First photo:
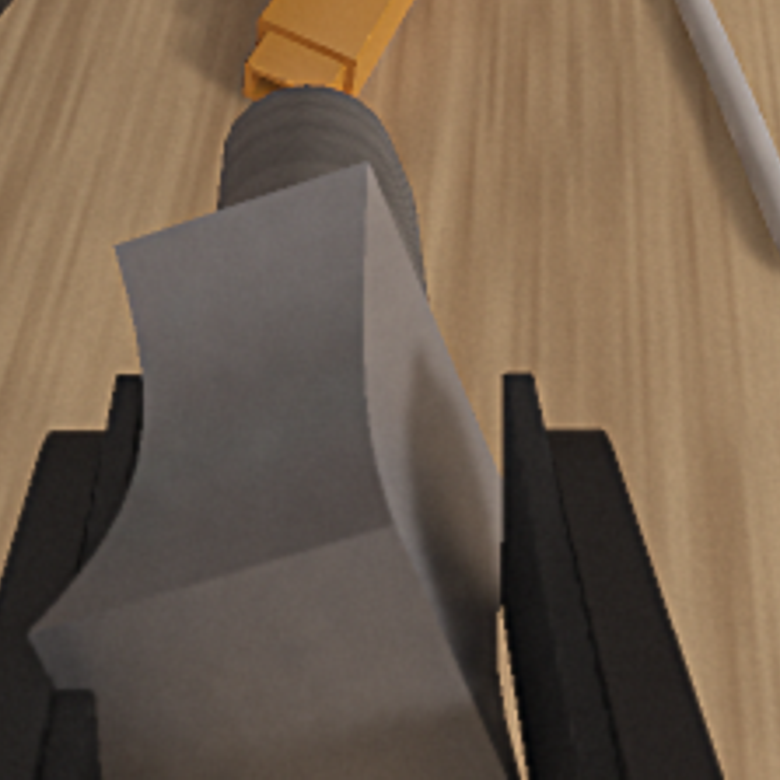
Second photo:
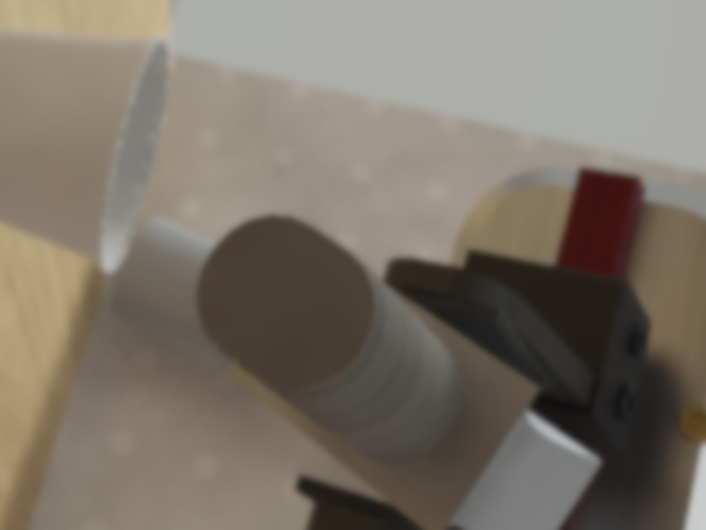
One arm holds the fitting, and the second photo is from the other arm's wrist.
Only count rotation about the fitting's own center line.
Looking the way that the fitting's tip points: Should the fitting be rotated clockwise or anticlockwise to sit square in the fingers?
Clockwise
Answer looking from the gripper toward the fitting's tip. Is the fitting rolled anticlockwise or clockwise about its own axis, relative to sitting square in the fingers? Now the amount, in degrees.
Anticlockwise, 20°
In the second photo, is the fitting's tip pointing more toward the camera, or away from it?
Toward
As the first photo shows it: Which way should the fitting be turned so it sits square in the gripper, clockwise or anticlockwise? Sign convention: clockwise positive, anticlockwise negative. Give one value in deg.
20
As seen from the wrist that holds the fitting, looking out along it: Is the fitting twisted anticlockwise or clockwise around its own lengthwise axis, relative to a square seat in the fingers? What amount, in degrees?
Anticlockwise, 20°
